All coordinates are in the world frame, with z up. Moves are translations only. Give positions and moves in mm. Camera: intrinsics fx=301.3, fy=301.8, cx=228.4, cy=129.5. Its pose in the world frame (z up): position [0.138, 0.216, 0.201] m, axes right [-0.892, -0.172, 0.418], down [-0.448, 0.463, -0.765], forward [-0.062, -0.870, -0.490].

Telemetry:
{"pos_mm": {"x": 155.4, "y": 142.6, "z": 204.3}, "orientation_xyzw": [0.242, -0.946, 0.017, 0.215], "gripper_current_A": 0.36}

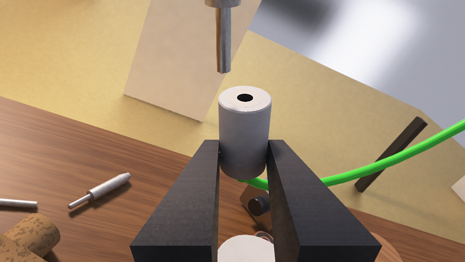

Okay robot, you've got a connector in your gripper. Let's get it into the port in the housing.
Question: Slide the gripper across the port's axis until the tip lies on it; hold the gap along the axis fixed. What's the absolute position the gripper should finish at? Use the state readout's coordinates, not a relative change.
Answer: {"x": 149.9, "y": 141.7, "z": 206.9}
